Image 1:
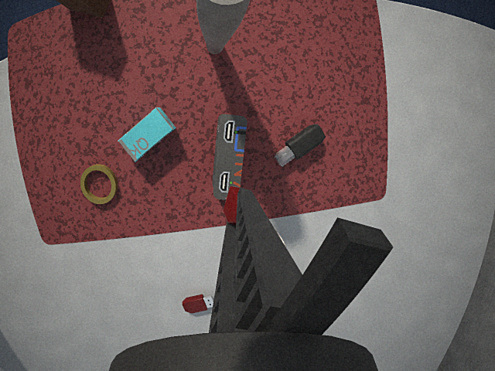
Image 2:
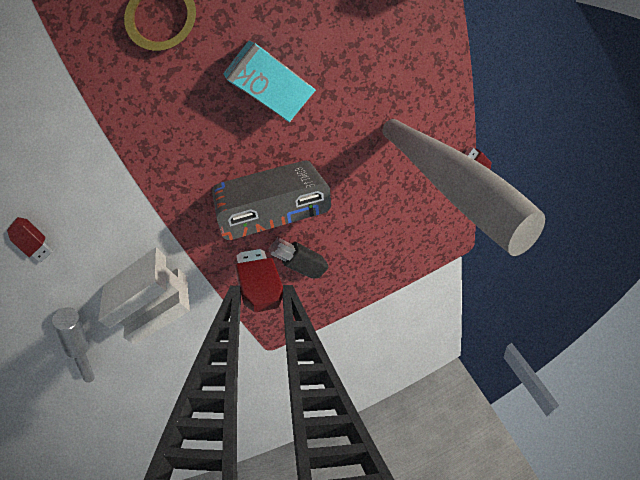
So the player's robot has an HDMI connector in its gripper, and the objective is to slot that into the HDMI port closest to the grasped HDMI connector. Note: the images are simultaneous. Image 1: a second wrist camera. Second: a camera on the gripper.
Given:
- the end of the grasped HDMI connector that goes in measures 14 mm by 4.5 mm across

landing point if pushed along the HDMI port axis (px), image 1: [226, 184]
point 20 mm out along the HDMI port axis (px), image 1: [226, 189]
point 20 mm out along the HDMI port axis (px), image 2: [249, 238]
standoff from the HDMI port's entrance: 29 mm
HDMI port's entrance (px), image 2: [242, 217]
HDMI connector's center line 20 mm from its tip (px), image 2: [259, 283]
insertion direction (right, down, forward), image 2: [-0.33, -0.59, 0.74]
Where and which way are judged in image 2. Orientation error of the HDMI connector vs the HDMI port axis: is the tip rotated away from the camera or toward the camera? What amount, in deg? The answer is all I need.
5° toward
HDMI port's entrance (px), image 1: [224, 182]
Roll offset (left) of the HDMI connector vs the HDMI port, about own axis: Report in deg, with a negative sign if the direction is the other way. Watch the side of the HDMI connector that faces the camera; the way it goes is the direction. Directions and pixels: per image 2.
-10
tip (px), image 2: [250, 253]
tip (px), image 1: [230, 195]
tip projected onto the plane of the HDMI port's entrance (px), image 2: [241, 221]
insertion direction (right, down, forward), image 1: [-0.15, -0.28, 0.95]
